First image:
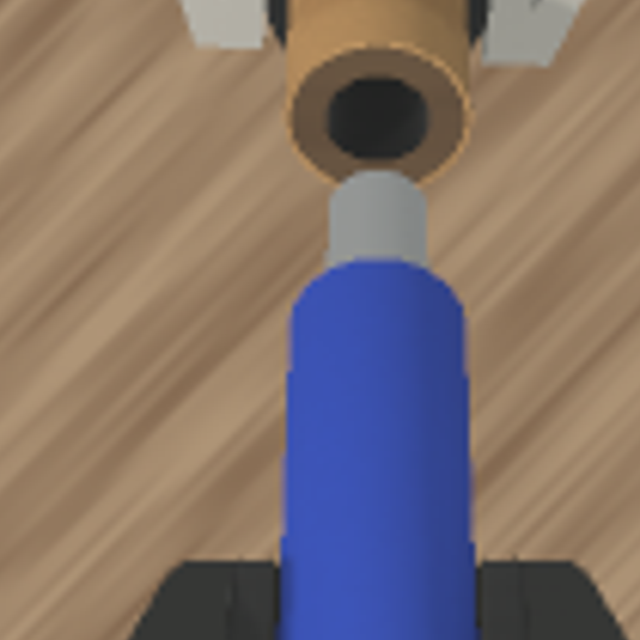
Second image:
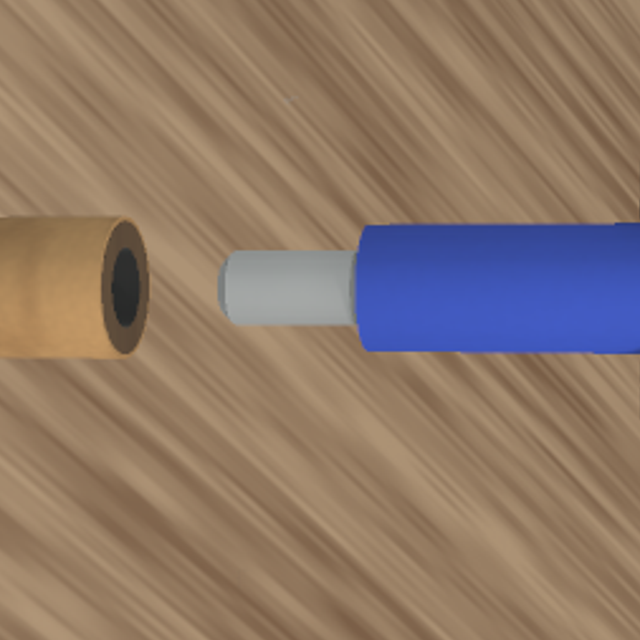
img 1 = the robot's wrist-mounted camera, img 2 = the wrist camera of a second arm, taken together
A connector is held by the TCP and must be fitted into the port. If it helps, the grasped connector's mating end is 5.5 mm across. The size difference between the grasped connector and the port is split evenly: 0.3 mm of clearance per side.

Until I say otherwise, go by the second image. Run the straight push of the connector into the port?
Yes. It's lined up and straight, so slide it straight in.
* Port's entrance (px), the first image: (377, 119)
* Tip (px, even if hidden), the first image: (377, 201)
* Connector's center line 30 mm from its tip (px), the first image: (377, 581)
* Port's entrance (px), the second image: (125, 287)
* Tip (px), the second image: (224, 287)
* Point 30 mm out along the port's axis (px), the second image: (519, 288)
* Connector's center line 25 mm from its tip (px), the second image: (558, 288)
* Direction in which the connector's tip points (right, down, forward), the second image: [-0.98, 0.00, 0.18]
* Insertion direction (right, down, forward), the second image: [-0.98, 0.00, 0.18]
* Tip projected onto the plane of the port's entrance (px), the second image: (125, 287)
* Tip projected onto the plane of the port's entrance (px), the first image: (377, 119)
